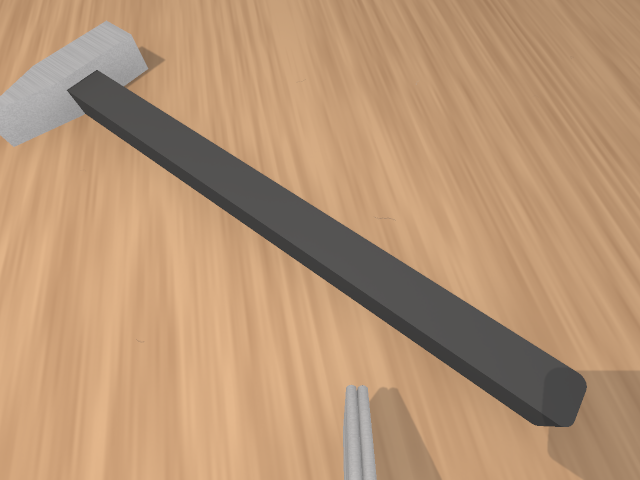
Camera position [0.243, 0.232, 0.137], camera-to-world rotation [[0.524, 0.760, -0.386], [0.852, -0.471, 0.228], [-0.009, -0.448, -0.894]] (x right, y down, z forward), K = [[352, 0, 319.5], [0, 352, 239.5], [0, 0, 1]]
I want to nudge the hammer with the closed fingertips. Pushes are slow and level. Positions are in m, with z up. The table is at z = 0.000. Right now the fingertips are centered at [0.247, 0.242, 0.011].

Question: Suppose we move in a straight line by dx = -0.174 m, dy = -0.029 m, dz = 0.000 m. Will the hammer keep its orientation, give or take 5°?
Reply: No.

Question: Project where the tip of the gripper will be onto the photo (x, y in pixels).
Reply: [107, 110]

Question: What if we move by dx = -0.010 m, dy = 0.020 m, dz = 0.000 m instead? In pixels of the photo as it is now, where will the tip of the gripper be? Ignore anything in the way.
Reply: [385, 348]

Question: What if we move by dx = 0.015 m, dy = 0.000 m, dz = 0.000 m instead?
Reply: [383, 456]

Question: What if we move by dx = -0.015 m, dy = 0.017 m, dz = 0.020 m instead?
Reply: [377, 326]
